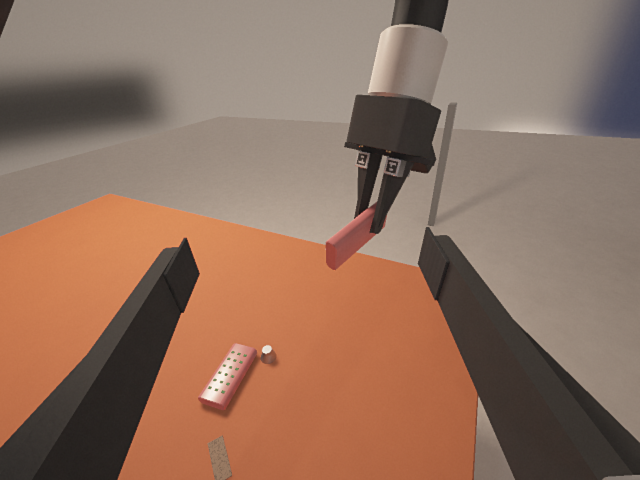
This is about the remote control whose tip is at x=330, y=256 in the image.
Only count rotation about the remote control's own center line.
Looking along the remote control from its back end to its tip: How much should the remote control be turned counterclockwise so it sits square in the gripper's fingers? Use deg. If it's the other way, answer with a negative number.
-11

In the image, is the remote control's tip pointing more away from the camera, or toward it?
toward
